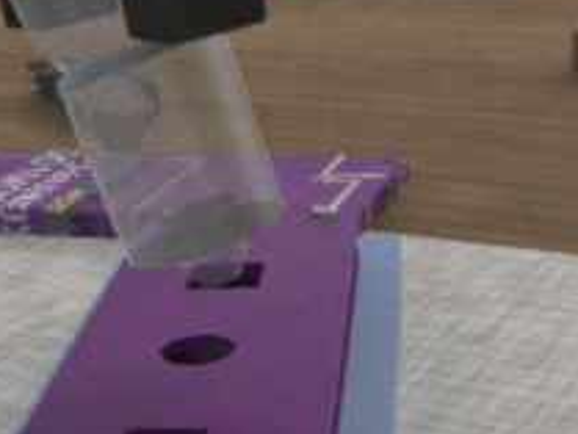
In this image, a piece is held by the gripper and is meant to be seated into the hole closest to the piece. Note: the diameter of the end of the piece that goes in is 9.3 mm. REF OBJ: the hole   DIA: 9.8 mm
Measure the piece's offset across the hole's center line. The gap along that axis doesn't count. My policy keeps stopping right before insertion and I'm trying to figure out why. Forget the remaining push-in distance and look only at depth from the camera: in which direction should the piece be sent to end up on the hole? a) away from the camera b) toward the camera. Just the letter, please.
a
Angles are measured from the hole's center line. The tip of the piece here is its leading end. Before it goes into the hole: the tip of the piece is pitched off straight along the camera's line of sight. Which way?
Toward the lens
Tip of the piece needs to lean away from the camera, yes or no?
Yes
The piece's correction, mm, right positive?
-3.9 mm
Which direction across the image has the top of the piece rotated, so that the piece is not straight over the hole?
Left
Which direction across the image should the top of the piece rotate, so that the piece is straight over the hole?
Right
